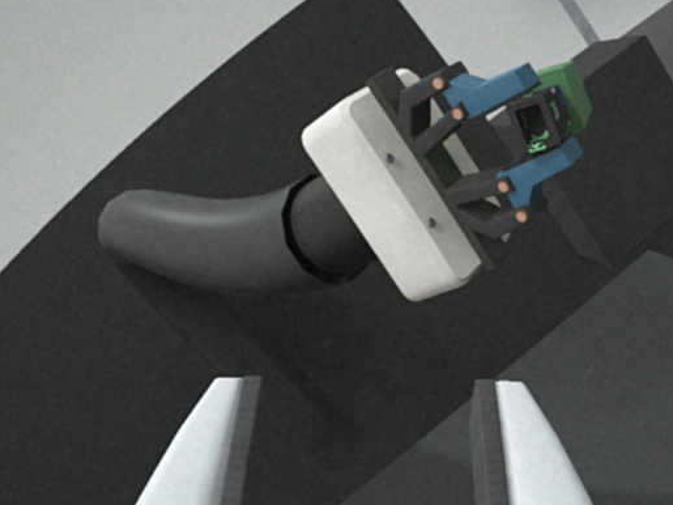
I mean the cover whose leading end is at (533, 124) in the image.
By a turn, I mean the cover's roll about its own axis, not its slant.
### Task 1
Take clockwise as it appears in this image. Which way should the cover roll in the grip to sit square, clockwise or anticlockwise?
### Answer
anticlockwise

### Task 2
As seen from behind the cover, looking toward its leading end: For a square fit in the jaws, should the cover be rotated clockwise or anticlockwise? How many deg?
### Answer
clockwise, 11°

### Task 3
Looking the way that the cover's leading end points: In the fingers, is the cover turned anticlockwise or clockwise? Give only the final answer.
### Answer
anticlockwise

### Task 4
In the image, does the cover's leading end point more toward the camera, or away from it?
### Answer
toward

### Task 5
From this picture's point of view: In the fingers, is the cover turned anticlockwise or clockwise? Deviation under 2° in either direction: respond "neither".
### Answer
clockwise
